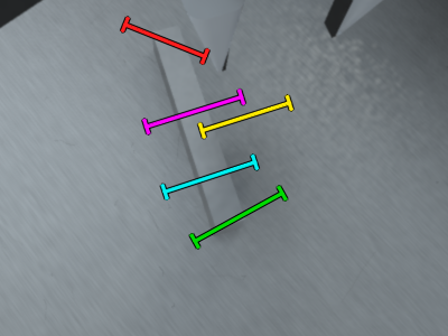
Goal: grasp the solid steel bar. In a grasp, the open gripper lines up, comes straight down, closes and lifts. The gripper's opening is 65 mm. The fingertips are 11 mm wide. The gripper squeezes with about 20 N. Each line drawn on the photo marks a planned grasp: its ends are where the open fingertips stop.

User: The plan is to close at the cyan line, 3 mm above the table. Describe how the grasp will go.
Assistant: It's held firmly, and lifts cleanly.
